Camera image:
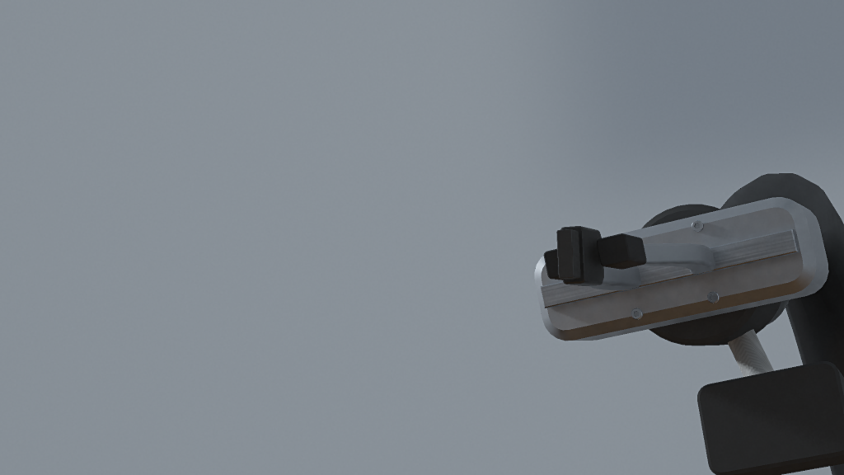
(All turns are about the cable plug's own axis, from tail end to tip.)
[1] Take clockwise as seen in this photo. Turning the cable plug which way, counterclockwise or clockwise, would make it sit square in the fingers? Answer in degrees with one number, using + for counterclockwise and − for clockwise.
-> 9
